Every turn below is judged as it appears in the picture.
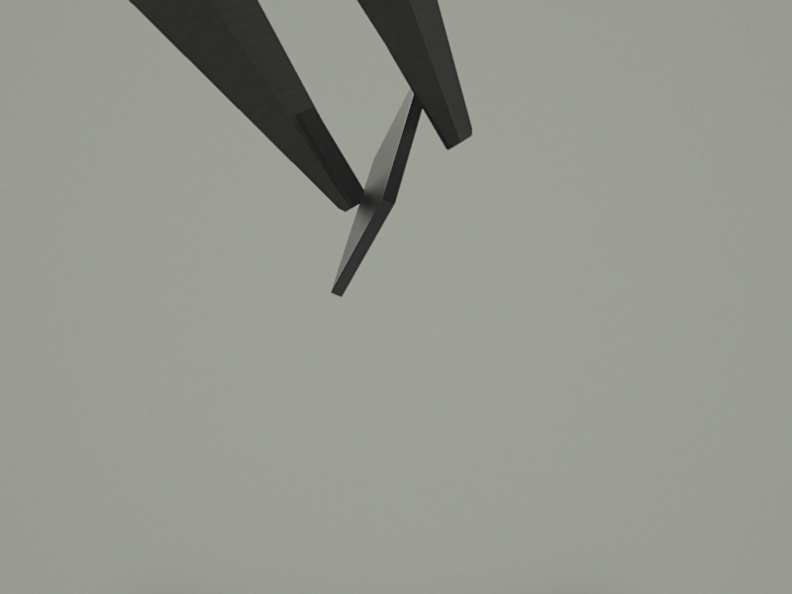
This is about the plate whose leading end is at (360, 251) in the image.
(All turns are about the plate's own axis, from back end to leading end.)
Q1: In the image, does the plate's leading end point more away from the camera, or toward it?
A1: toward
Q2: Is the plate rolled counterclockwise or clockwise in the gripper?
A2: counterclockwise
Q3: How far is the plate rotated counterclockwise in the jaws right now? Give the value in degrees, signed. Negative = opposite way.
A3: 24
